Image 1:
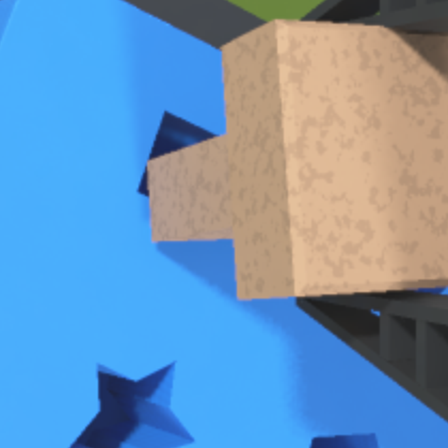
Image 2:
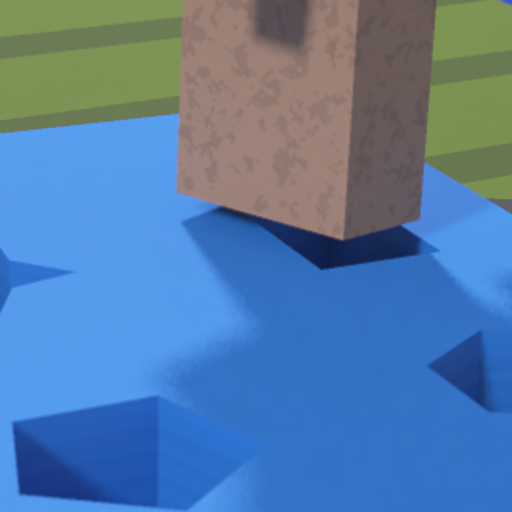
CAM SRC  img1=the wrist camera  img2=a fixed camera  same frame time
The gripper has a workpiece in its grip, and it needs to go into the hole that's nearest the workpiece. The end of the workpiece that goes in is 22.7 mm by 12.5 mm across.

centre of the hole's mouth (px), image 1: [213, 179]
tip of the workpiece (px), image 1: [214, 200]
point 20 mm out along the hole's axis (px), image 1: [280, 173]
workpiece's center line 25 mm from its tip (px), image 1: [295, 180]
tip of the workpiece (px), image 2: [297, 206]
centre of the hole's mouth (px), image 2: [326, 222]
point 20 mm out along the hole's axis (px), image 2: [333, 36]
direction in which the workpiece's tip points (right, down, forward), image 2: [-0.08, 0.94, 0.32]
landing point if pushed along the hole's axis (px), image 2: [296, 227]
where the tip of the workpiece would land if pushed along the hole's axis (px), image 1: [208, 200]
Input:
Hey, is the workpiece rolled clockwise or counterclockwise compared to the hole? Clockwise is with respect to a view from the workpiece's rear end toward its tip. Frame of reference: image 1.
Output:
counterclockwise
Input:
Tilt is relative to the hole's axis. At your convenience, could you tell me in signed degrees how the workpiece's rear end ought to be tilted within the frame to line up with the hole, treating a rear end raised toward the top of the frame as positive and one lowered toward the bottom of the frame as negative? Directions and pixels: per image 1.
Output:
-5°
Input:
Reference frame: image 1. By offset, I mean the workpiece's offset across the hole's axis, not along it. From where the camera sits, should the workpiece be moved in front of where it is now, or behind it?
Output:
behind
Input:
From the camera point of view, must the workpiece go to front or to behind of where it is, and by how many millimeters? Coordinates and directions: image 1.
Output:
To behind, 1.4 mm
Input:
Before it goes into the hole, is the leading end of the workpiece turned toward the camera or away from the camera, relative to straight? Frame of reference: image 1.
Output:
away
